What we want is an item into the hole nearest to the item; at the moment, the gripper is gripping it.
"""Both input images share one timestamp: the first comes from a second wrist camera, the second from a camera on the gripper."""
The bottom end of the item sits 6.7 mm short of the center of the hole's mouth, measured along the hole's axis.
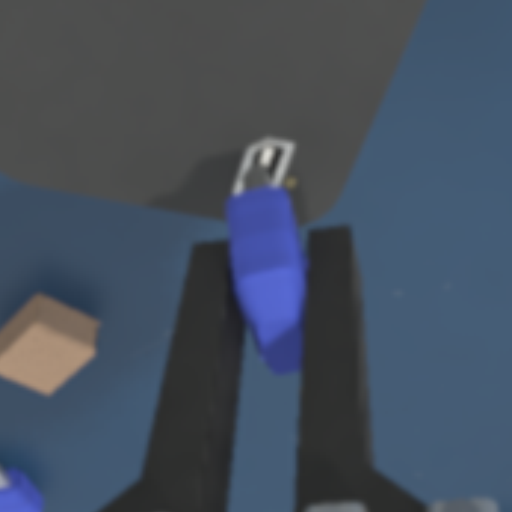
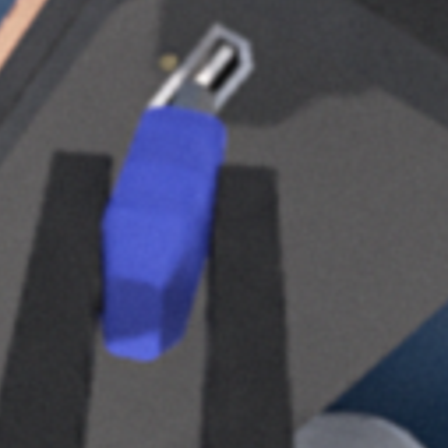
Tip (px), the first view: (260, 195)
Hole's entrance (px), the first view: (260, 175)
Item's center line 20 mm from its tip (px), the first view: (274, 281)
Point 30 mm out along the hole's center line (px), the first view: (262, 308)
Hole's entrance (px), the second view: (204, 82)
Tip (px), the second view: (195, 124)
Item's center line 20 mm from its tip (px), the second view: (159, 234)
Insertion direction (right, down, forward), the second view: [0.10, -0.68, 0.72]
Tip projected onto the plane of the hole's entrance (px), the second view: (200, 91)
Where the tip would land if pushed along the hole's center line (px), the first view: (260, 168)
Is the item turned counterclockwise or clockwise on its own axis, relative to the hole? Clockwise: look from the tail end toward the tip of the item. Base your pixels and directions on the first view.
Counterclockwise
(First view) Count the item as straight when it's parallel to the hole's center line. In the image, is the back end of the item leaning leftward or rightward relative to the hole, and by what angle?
Rightward, 6°
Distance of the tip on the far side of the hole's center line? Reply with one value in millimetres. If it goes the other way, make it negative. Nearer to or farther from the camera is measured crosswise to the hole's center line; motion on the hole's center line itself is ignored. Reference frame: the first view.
-1.7
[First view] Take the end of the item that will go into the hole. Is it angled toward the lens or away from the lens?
Away from the lens
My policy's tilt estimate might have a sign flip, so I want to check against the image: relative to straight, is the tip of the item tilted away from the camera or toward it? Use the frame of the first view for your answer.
The tip is tilted away from the camera.
